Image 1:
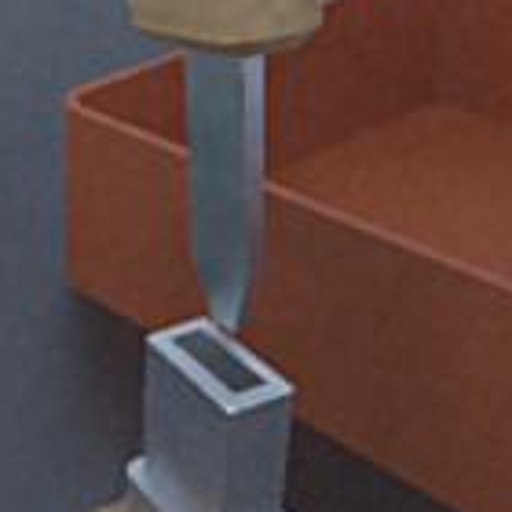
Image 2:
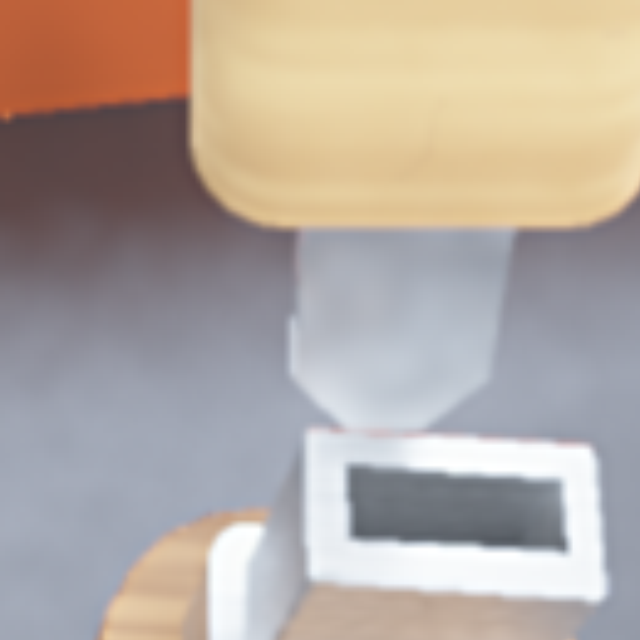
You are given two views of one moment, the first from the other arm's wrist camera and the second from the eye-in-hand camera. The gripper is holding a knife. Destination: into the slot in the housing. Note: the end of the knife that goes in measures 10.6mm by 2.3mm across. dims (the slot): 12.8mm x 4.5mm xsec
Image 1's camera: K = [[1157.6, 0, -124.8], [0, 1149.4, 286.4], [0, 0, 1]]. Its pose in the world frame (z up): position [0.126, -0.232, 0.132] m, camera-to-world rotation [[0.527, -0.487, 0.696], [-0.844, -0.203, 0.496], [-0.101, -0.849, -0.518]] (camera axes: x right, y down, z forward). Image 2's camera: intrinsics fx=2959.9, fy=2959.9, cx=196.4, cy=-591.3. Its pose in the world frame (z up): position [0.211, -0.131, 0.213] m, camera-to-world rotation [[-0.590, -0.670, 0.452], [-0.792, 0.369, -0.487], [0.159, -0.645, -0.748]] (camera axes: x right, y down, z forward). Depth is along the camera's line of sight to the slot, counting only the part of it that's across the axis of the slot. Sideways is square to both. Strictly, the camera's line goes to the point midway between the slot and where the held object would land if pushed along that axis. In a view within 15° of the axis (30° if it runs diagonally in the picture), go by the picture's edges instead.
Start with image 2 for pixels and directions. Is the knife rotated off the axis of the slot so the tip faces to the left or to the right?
right

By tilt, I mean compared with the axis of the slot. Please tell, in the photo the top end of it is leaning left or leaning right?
left

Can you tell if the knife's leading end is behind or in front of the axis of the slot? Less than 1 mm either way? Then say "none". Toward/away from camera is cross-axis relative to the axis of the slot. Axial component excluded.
behind

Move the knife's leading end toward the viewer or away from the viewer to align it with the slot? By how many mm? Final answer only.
toward, 1.5 mm

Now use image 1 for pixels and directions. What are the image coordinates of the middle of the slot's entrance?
[217, 359]

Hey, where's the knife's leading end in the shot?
[227, 324]

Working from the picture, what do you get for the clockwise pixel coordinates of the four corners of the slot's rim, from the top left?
[169, 338], [201, 328], [268, 383], [234, 394]

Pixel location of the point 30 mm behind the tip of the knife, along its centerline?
[222, 78]

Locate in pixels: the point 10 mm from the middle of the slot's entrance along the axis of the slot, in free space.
[221, 287]

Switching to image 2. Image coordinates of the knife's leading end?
[383, 420]

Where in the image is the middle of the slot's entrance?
[457, 508]

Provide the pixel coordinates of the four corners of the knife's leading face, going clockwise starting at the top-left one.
[347, 411], [418, 411], [419, 430], [348, 430]

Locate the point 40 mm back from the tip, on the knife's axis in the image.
[423, 60]

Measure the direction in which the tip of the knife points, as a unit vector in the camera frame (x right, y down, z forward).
[0.00, 0.67, 0.74]

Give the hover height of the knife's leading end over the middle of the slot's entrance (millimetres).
1.0 mm

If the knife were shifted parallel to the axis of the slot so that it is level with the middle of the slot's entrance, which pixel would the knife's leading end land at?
[380, 427]

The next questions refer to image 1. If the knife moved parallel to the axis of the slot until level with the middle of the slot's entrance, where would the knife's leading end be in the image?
[227, 331]

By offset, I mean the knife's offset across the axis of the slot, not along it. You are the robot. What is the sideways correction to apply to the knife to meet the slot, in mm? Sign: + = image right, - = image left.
-0.9 mm

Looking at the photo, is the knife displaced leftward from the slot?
No

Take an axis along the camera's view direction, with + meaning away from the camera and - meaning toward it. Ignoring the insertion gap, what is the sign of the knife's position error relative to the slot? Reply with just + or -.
+
